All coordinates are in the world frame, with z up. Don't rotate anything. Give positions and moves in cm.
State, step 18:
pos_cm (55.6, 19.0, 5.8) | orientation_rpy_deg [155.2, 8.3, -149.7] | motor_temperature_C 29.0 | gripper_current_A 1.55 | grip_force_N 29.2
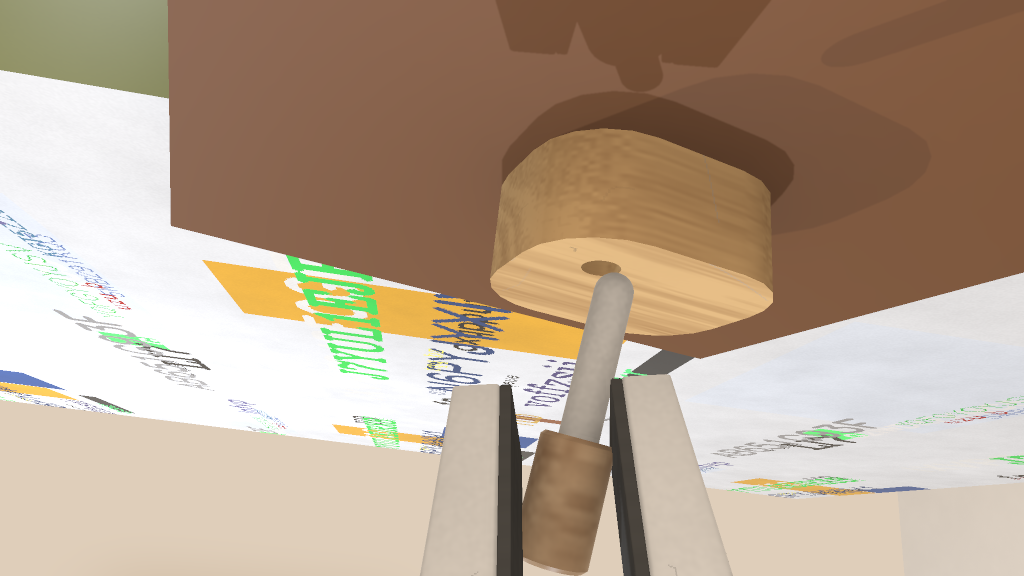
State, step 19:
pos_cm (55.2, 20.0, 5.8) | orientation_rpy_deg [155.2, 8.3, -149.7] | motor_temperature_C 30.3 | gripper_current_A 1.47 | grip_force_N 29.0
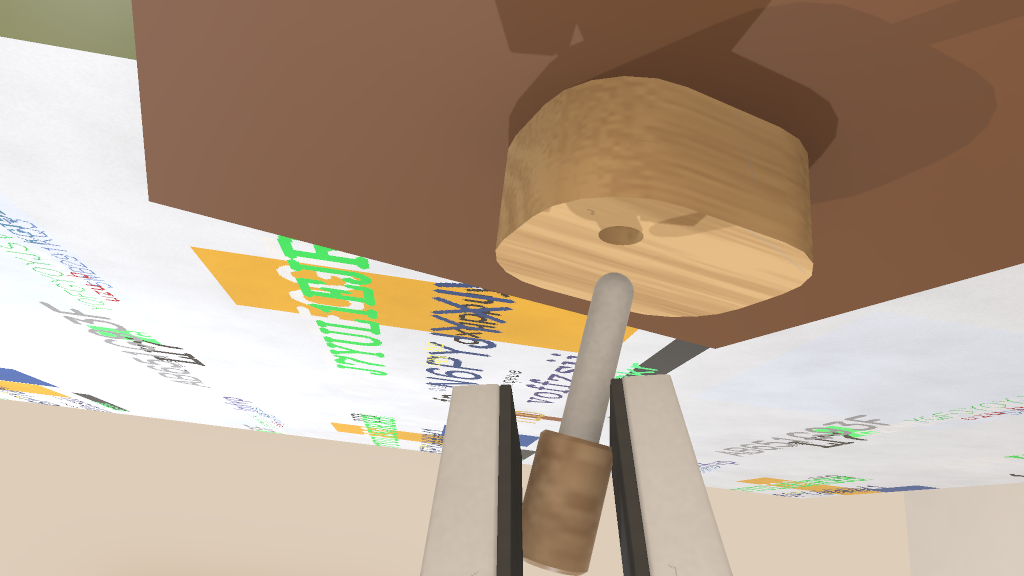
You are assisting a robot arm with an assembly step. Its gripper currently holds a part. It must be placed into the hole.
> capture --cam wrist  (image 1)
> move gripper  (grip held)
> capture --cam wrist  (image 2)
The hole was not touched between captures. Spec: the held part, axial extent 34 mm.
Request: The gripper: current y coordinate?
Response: 20.0

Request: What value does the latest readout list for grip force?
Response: 29.0 N

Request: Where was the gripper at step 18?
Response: (55.6, 19.0, 5.8)

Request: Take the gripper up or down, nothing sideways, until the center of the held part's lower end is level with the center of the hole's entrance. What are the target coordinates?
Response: (55.2, 20.0, 5.4)

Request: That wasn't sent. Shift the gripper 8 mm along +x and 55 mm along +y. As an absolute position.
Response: (56.0, 25.5, 5.8)
